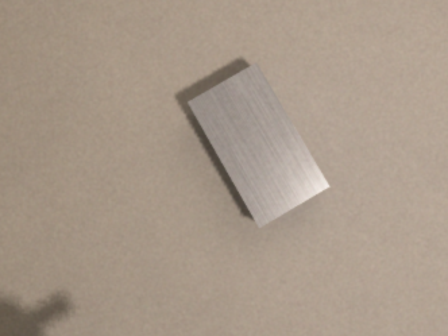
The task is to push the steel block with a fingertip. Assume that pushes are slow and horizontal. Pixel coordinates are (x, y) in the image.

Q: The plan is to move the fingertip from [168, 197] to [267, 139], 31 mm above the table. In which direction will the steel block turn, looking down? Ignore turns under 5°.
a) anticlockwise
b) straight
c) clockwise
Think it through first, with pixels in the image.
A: In the image, it goes mostly right.
The center of mass is at [258, 145].
The push's line passes through the center of mass.
Pushing right, through the center of mass, slides it with almost no turn.
Answer: b
